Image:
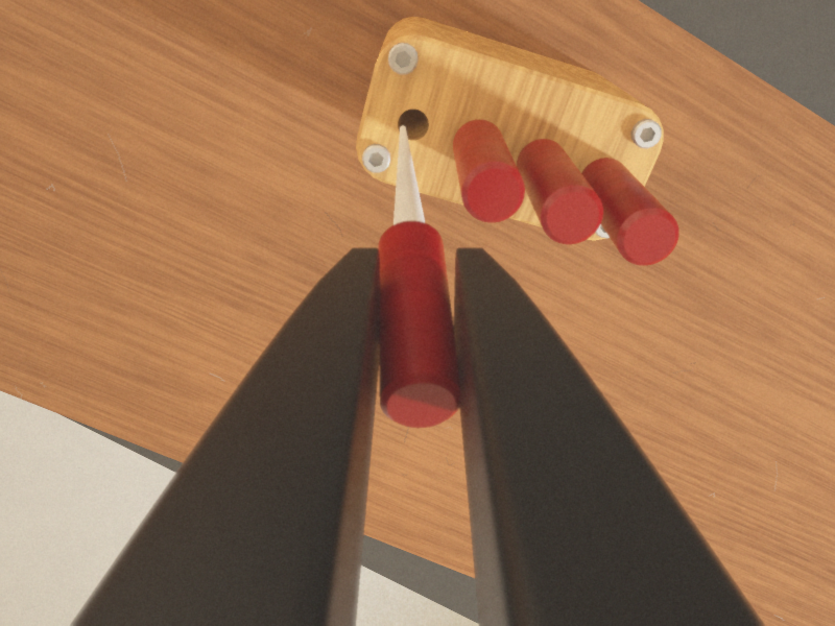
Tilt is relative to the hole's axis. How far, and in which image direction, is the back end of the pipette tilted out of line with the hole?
3° to the right
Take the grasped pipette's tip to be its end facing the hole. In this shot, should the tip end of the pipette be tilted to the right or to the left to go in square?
It should be tilted to the right.
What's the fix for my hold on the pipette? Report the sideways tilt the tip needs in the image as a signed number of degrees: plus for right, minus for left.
3°
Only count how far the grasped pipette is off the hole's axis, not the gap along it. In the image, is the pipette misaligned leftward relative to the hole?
Yes
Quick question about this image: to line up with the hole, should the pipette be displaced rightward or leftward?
It should be displaced rightward.
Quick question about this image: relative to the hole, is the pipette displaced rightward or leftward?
It's displaced leftward.
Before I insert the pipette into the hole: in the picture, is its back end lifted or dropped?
Dropped
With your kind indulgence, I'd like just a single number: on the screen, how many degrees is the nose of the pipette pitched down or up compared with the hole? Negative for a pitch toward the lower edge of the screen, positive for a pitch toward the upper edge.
+15°
